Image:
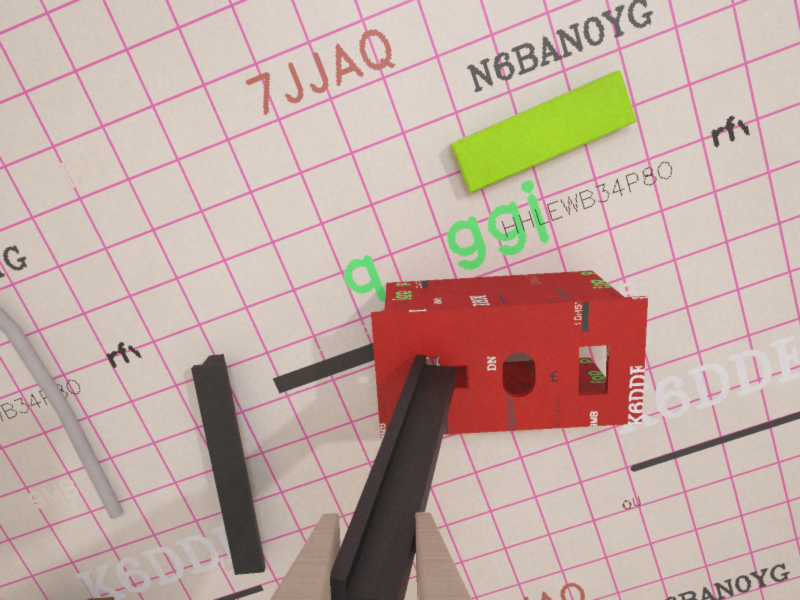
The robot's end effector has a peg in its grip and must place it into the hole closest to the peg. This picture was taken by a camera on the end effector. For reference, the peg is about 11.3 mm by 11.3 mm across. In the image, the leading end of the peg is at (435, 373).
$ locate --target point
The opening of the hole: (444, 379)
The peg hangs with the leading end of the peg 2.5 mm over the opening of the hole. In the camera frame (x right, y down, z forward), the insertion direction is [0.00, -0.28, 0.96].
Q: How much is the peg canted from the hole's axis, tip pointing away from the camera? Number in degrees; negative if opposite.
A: -2
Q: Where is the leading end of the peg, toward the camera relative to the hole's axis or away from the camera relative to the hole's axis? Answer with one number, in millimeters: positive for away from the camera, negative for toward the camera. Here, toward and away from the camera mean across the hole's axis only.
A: -3.3
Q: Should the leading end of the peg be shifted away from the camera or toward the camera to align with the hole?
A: away
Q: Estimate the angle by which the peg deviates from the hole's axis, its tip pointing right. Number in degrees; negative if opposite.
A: 12
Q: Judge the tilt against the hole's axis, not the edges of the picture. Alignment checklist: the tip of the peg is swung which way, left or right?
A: right
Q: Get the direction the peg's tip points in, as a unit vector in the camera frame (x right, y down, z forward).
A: [0.19, -0.34, 0.92]
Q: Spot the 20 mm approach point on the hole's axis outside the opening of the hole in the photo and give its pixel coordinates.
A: (449, 410)
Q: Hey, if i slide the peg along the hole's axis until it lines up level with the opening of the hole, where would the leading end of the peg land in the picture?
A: (435, 370)
